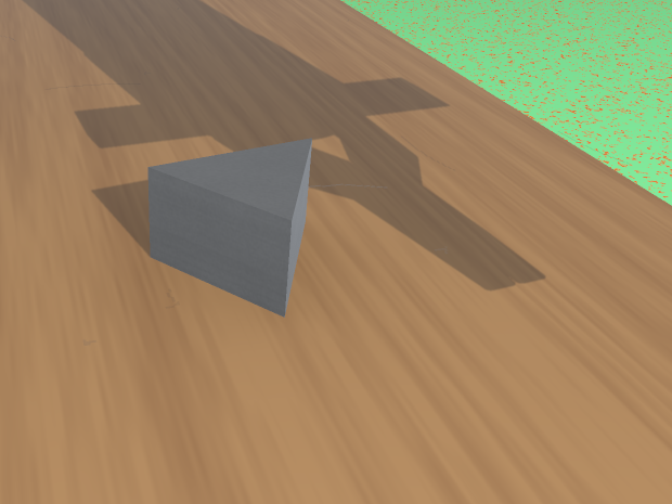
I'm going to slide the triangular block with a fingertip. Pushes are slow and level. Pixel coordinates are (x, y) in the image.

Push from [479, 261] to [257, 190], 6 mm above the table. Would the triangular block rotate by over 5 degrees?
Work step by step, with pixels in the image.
In the image, it goes mostly left.
The center of mass is at [249, 218]. Projected to the push's height, it's at [248, 237].
The push's line passes above the center of mass.
Pushing left, above the center of mass, turns it counterclockwise.
Answer: Yes.
